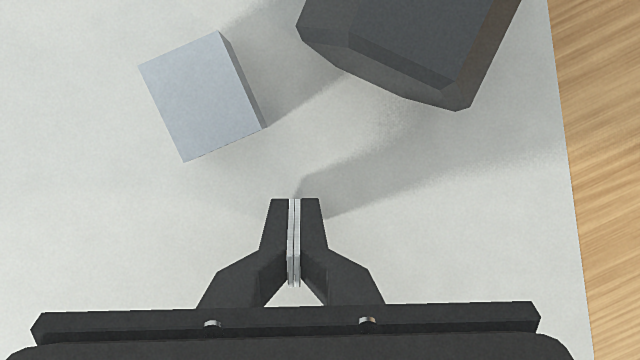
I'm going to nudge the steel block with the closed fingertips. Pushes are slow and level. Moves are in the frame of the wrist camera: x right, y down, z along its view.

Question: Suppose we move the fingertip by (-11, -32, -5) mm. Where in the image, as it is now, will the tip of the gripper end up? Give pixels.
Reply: (262, 118)

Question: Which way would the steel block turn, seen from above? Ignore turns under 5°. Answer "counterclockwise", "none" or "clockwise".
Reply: counterclockwise

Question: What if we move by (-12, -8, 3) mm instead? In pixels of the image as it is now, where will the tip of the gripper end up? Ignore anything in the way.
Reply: (261, 189)
